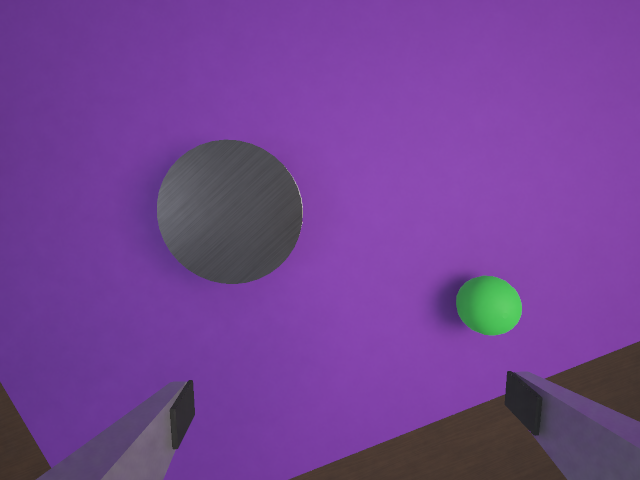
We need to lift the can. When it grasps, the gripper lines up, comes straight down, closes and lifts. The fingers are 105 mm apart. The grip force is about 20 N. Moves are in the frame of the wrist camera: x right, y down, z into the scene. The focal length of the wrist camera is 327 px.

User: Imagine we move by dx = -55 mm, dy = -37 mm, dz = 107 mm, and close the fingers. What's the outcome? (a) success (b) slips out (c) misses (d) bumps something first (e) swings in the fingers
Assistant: b
